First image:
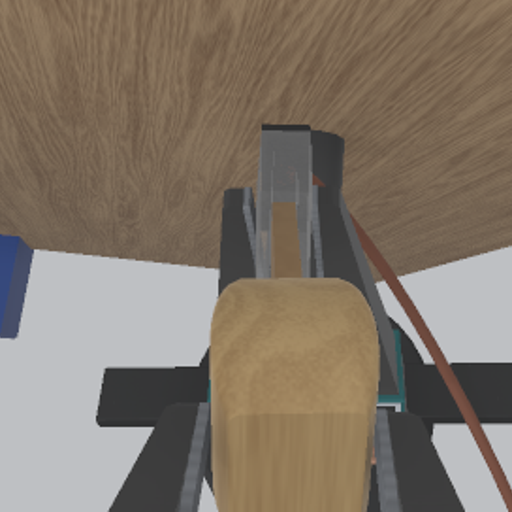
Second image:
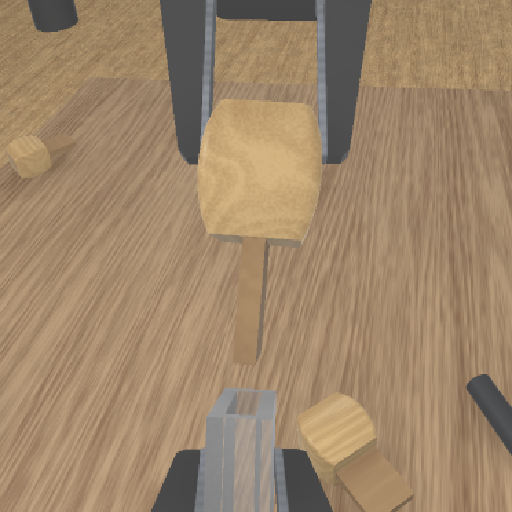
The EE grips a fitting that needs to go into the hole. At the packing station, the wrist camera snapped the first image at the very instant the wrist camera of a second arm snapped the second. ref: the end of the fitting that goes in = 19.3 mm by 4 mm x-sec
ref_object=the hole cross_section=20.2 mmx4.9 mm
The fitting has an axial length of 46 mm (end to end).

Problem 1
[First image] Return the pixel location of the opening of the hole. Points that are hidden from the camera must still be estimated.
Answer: [283, 250]
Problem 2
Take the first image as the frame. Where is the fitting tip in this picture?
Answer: [282, 246]
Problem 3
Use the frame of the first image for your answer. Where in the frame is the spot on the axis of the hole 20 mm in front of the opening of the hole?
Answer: [281, 326]
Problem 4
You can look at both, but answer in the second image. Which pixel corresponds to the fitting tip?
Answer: [247, 358]
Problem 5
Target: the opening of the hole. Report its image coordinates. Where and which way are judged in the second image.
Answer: [245, 401]
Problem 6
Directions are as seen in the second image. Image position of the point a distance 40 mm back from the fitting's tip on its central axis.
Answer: [265, 148]
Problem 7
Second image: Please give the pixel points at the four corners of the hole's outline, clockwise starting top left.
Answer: [236, 390], [262, 391], [256, 415], [225, 413]
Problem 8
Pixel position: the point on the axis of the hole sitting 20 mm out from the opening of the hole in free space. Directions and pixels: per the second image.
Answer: [248, 286]
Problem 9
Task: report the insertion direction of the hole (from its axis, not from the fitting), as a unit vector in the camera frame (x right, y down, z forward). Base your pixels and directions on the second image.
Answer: [-0.03, 0.99, -0.14]
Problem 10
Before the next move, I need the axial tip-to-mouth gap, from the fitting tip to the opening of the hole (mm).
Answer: 6.7 mm
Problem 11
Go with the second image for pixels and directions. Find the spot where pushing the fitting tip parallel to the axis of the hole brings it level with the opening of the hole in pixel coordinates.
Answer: [246, 395]
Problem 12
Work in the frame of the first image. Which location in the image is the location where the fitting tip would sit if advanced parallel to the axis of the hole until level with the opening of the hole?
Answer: [282, 224]
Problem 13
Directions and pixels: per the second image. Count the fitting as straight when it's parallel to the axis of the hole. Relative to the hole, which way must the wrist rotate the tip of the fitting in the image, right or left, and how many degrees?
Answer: Right, 3 degrees
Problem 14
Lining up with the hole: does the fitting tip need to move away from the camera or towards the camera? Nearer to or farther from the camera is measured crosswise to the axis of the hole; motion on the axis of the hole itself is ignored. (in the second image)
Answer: Towards
